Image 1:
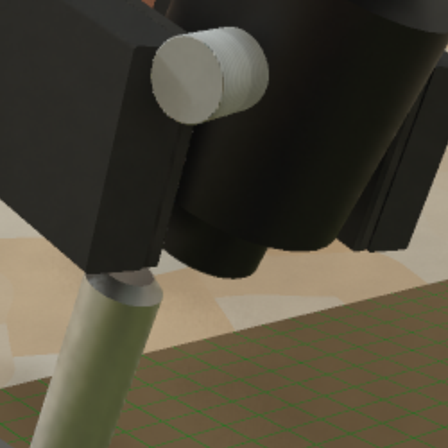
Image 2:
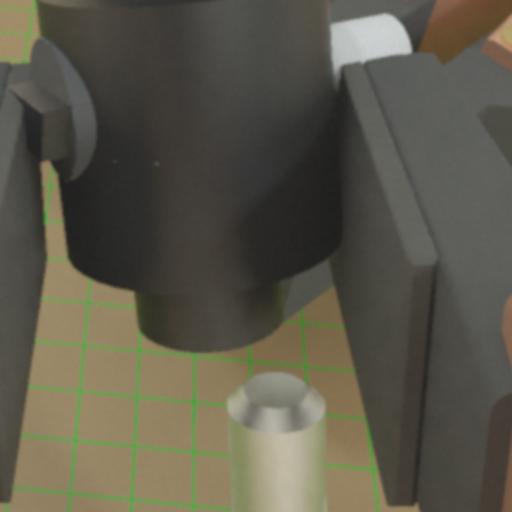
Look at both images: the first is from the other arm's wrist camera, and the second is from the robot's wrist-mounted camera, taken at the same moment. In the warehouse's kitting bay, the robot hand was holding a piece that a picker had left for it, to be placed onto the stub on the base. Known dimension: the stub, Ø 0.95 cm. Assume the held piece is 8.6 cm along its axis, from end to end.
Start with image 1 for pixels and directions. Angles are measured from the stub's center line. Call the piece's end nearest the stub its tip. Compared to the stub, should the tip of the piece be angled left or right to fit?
Right.
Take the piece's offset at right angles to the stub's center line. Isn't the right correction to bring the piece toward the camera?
Yes
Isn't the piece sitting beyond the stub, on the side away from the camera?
Yes
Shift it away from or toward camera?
Toward
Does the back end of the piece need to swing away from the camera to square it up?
Yes
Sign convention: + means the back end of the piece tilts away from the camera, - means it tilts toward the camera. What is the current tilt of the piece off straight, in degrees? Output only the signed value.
-2
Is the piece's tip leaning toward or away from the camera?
It's leaning away from the camera.
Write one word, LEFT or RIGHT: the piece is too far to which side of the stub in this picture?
RIGHT
